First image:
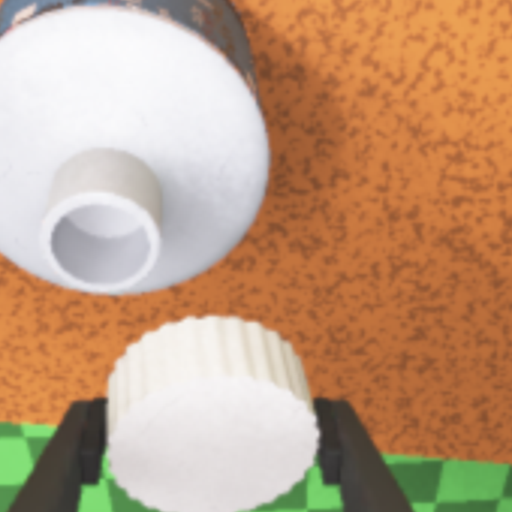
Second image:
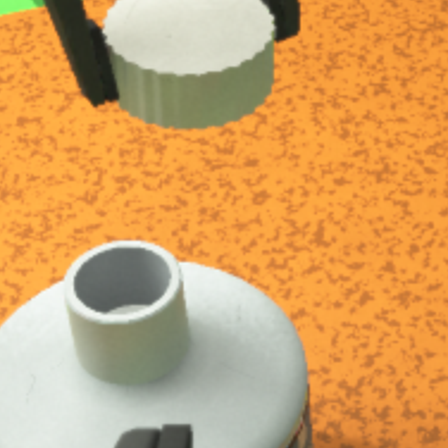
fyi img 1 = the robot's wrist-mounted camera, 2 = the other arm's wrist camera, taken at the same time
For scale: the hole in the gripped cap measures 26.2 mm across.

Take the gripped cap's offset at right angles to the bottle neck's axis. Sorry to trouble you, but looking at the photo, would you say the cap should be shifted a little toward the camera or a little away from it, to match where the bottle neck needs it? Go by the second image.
toward
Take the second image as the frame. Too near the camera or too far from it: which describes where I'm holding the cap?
Too far from it.
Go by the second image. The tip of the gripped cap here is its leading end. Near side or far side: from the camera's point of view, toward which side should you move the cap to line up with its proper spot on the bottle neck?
Near side
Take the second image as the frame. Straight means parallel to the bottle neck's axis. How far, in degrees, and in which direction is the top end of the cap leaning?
3° to the right
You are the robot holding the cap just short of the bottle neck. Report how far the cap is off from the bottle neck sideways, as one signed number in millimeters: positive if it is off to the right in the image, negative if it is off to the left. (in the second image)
+19.1 mm
